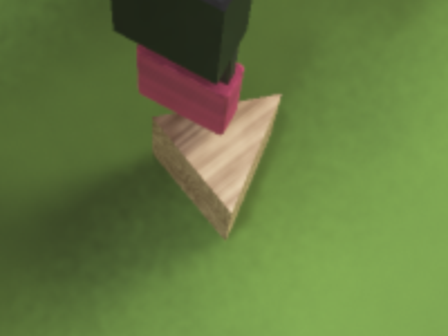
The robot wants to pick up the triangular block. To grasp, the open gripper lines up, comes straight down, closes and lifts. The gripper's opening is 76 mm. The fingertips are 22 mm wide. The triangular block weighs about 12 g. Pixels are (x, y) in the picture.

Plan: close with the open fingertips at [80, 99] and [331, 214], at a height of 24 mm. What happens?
It's held firmly, and lifts cleanly.
